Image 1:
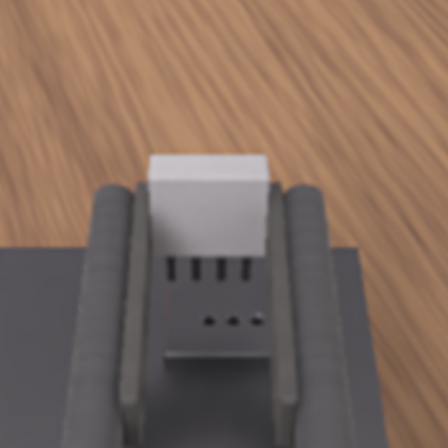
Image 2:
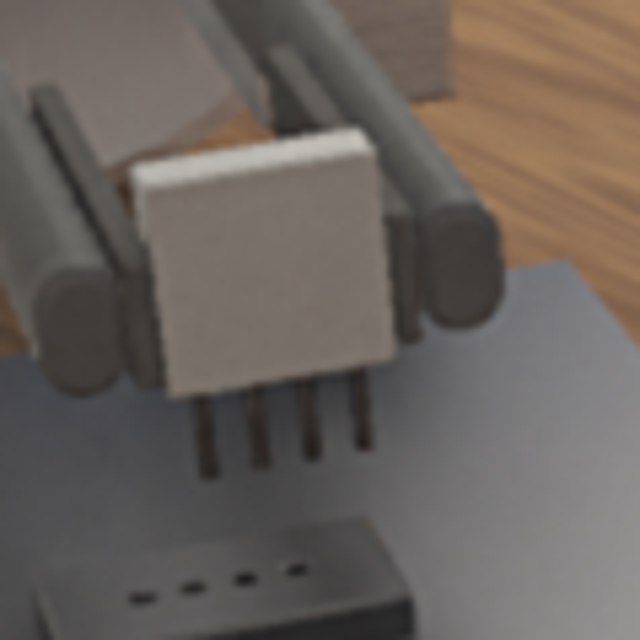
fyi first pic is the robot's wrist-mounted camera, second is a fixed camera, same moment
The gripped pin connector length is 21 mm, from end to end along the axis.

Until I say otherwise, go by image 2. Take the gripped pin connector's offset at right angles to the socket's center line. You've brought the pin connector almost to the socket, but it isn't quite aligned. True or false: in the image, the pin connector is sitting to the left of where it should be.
False

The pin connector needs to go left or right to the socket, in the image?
Left

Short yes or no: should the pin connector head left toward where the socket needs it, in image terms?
Yes
